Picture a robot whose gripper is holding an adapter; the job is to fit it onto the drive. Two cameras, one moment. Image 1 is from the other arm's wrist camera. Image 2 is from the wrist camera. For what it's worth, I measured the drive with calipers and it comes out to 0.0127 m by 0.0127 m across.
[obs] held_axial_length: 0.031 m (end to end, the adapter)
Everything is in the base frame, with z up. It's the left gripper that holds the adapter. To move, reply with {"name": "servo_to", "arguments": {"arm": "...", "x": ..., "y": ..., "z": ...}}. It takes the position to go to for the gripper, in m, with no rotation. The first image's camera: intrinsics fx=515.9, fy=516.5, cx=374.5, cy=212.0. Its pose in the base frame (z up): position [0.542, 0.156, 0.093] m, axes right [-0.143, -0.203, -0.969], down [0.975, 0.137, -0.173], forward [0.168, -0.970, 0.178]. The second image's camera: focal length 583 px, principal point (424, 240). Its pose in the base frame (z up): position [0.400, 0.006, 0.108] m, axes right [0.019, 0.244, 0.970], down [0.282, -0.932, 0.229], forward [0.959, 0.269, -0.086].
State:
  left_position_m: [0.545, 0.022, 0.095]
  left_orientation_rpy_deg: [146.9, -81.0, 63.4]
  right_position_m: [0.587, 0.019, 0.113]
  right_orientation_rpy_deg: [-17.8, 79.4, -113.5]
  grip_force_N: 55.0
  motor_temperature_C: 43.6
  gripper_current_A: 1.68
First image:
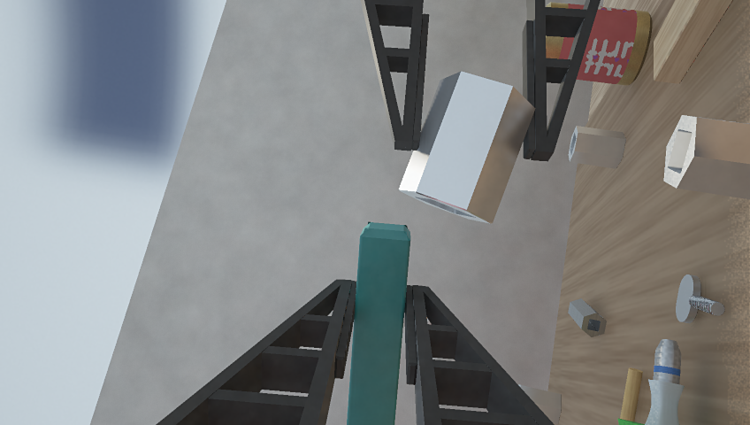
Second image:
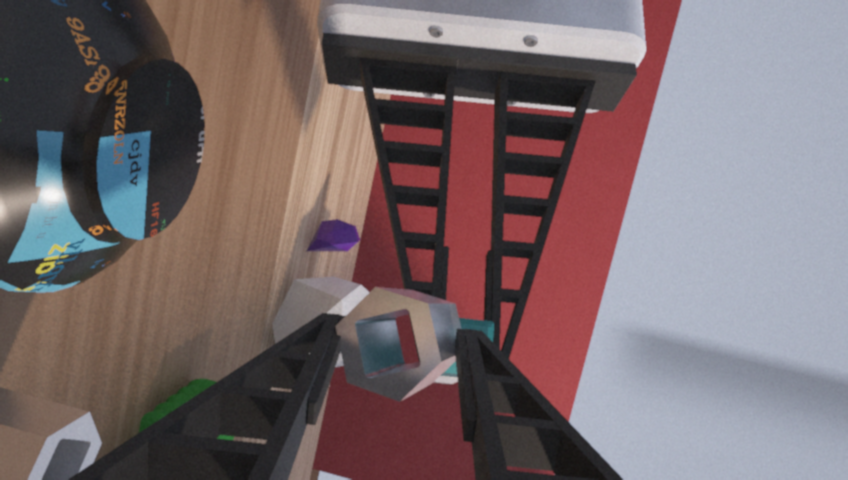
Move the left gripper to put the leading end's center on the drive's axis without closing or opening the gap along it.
{"name": "servo_to", "arguments": {"arm": "left", "x": 0.546, "y": 0.025, "z": 0.109}}
